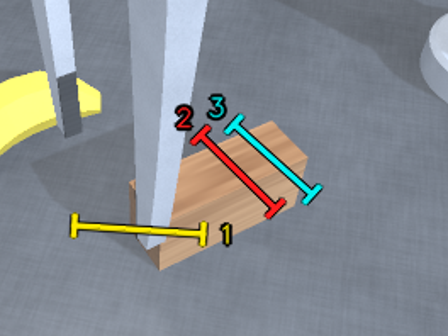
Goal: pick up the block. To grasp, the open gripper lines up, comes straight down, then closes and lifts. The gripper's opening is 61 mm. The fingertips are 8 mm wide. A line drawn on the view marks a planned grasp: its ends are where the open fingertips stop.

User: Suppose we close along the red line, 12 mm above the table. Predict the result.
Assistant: It's held firmly, and lifts cleanly.
